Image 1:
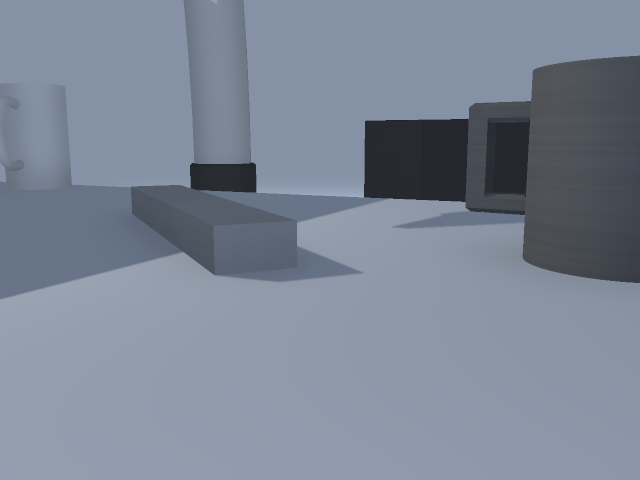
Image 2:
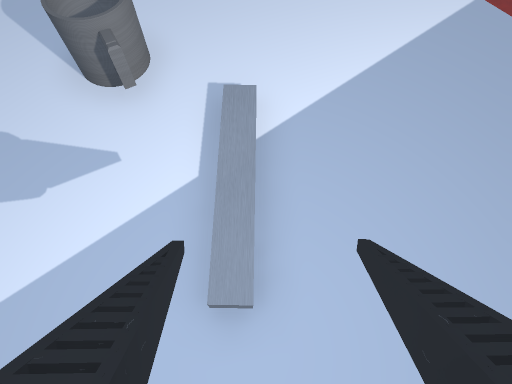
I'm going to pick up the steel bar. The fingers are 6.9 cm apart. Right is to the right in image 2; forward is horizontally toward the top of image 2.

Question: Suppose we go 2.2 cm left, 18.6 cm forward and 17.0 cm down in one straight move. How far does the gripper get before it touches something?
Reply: About 22.0 cm
